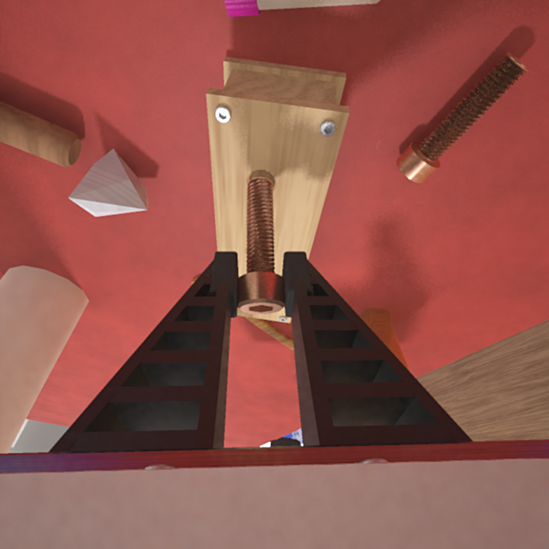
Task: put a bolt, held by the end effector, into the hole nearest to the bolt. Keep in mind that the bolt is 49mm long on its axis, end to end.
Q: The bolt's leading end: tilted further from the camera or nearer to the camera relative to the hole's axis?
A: Nearer
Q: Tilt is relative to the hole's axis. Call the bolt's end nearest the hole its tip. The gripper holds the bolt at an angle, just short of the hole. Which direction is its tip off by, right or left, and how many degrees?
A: Left, 10 degrees
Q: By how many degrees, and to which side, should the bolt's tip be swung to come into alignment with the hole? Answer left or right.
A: 10 degrees, right
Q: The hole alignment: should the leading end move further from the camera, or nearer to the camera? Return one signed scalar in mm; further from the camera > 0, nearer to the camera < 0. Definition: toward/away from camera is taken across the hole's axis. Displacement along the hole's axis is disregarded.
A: 2.5
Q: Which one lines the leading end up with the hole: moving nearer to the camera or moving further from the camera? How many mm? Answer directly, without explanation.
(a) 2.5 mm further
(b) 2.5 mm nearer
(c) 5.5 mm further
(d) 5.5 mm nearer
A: a
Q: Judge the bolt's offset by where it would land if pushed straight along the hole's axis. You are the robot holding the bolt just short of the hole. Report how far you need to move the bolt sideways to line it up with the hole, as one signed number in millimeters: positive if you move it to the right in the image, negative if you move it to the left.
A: +0.6 mm
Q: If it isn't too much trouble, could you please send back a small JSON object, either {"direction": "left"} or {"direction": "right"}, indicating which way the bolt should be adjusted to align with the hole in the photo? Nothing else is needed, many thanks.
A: {"direction": "right"}
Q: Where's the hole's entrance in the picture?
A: (261, 182)
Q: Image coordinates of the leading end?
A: (259, 184)
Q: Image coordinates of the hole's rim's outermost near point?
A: (264, 171)
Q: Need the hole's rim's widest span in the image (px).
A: 27 px
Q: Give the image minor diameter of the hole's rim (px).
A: 22 px
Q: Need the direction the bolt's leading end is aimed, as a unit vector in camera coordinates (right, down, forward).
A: [-0.02, -0.92, 0.38]
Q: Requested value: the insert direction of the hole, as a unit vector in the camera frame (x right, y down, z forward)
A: [0.12, -0.78, 0.61]
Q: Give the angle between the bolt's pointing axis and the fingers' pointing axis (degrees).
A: 24°
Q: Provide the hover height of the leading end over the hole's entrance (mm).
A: 4.7 mm
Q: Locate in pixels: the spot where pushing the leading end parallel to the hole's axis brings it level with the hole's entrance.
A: (261, 176)
